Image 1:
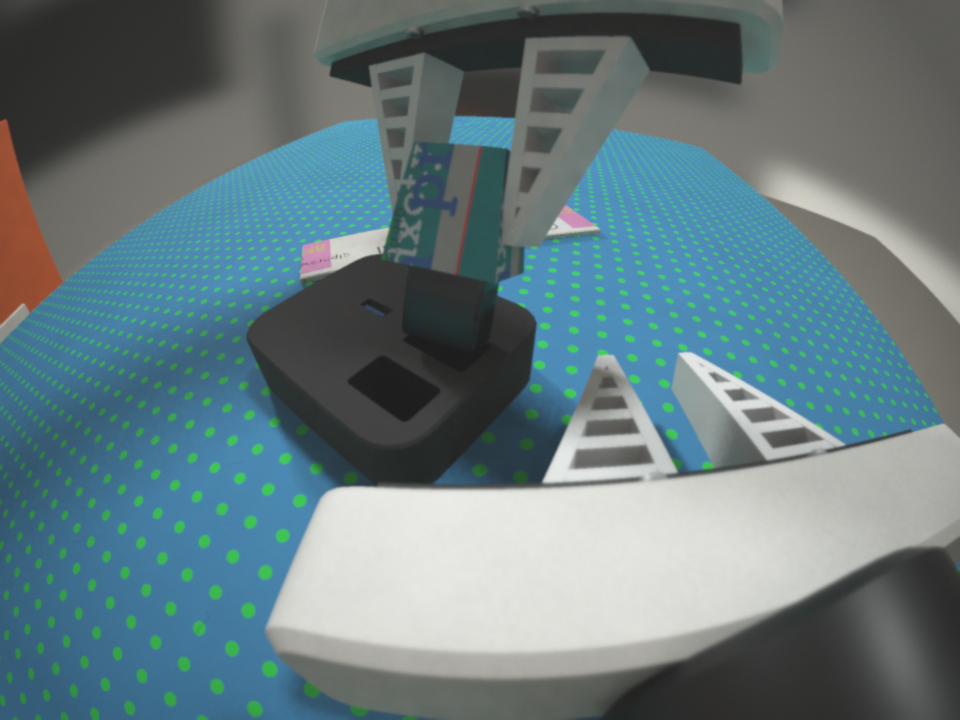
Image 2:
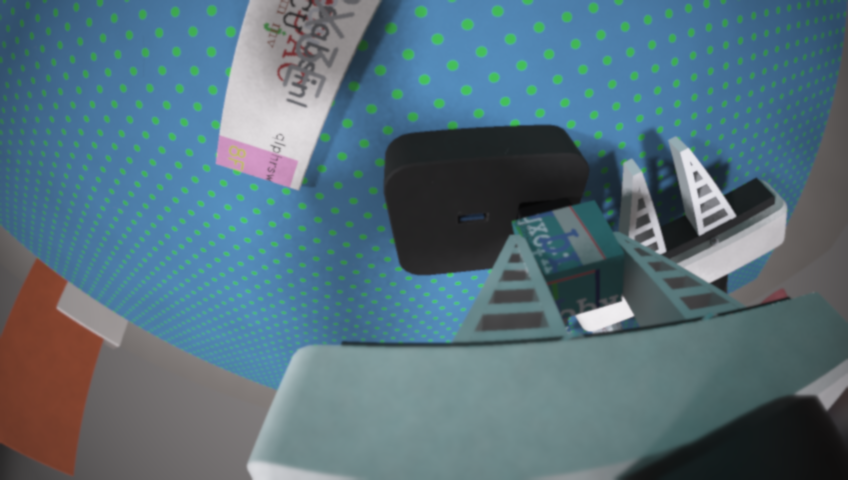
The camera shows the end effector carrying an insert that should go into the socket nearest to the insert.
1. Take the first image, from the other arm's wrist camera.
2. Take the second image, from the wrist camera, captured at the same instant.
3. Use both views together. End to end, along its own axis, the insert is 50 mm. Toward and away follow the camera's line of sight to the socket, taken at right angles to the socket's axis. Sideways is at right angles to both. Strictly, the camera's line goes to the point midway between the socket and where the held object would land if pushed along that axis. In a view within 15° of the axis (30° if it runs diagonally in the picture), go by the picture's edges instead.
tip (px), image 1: [445, 336]
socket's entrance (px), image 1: [446, 343]
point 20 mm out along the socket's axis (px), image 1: [442, 281]
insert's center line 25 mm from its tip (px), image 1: [458, 246]
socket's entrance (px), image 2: [542, 212]
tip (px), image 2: [544, 216]
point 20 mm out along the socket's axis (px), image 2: [557, 249]
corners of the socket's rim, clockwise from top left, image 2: [519, 202], [570, 198], [563, 221], [515, 225]
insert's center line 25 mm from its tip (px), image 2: [562, 246]
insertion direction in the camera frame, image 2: [-0.07, -0.75, 0.65]
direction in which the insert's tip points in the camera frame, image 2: [0.05, -0.47, 0.88]
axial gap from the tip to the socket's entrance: 2.4 mm
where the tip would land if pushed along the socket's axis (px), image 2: [542, 212]
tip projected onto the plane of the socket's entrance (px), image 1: [446, 343]
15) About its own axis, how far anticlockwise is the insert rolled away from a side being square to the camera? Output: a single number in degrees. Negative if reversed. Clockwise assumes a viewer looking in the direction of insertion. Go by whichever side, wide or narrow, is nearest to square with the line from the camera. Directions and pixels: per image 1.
-24
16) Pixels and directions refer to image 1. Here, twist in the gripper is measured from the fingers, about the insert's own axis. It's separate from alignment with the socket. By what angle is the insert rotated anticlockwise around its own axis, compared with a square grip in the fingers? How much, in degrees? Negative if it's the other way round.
+14
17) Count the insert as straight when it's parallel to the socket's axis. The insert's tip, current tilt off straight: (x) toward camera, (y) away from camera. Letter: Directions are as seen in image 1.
x
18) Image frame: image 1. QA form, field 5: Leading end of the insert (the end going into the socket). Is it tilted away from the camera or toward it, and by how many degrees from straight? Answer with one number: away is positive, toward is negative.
-19°
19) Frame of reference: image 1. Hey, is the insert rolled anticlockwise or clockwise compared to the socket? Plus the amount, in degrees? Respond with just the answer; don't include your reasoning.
13 deg anticlockwise
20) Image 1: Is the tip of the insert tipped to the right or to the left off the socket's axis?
left
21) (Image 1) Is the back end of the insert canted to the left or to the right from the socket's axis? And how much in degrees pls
11 deg right
